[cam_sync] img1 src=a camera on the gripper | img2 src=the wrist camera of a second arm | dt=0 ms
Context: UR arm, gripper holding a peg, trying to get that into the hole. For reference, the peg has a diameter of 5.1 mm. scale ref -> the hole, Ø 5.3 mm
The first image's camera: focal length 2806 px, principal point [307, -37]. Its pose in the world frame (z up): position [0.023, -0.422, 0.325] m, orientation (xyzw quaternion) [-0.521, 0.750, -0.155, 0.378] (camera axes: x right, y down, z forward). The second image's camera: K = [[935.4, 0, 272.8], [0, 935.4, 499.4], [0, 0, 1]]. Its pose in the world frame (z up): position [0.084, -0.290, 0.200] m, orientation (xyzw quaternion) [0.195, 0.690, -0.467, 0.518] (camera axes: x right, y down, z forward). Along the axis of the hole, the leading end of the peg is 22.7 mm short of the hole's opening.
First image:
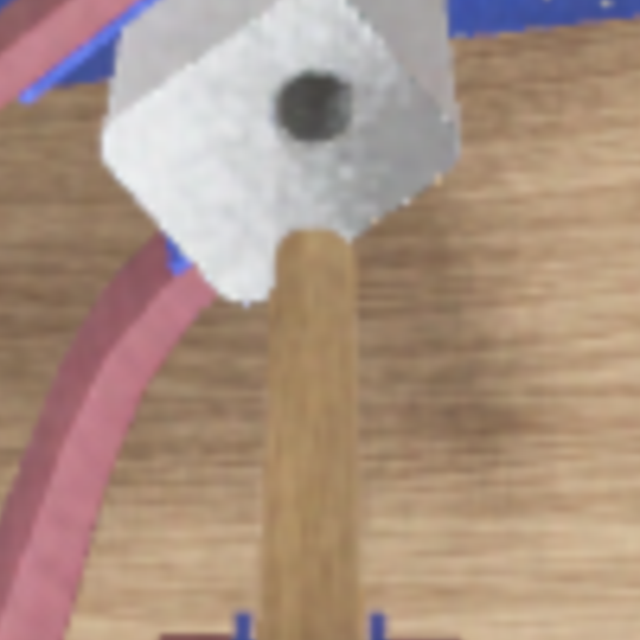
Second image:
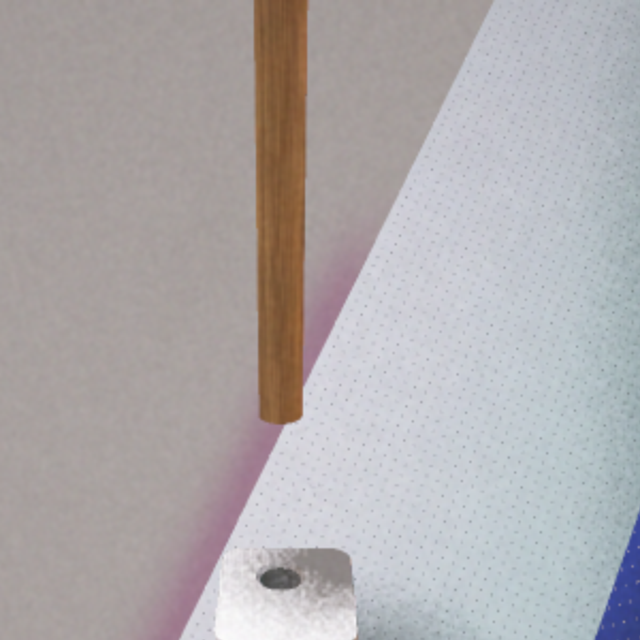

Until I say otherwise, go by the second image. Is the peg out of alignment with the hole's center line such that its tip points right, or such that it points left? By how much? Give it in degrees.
0°
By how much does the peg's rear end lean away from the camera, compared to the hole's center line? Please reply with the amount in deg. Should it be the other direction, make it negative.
0
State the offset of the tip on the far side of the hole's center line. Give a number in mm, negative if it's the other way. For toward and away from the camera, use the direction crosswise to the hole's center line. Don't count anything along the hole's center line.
0
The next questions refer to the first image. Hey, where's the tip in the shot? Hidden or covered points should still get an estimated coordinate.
[313, 264]
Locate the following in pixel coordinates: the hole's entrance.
[314, 111]
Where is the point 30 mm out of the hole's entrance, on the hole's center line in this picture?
[313, 321]
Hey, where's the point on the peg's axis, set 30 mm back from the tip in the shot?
[311, 535]
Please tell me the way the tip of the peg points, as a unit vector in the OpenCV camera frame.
[0.01, -0.36, 0.93]
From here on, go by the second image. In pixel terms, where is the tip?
[280, 415]
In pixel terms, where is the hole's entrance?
[280, 575]
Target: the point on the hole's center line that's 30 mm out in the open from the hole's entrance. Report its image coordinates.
[280, 356]
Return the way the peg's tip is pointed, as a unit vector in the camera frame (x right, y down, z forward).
[0.00, 0.87, 0.50]
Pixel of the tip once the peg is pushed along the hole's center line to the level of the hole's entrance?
[280, 575]
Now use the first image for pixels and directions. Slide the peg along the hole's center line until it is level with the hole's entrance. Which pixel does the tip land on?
[314, 111]
